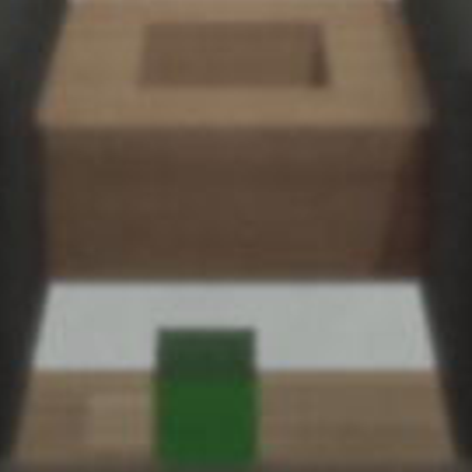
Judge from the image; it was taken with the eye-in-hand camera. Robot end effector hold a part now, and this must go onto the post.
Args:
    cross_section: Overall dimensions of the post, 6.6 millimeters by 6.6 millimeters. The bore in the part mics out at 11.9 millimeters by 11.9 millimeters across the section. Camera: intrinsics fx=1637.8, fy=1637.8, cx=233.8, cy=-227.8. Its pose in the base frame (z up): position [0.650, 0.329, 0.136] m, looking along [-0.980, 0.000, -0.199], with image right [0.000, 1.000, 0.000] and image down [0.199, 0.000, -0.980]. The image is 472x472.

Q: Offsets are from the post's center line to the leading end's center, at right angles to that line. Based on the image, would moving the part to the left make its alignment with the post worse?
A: No

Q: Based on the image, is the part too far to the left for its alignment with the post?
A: No

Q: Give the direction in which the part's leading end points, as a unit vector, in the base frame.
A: [0.00, 0.00, -1.00]
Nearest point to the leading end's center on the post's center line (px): (205, 227)
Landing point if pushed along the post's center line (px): (234, 321)

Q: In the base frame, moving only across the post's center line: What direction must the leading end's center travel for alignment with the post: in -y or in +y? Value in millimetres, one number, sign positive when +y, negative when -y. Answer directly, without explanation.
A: -1.8

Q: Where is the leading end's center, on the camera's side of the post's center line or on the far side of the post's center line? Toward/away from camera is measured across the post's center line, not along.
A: Far side

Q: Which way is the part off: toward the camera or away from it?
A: Away from the camera, 4.0 mm.
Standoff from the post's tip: 8.8 mm
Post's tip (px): (205, 354)
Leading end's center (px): (234, 198)

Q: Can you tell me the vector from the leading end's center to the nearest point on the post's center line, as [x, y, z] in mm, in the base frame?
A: [4.0, -1.8, 0.0]

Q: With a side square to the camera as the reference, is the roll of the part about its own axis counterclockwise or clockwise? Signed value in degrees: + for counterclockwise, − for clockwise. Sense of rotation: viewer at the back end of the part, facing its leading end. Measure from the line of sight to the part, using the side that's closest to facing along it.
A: 0.0
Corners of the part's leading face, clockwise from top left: (76, 127), (392, 127), (429, 287), (39, 287)
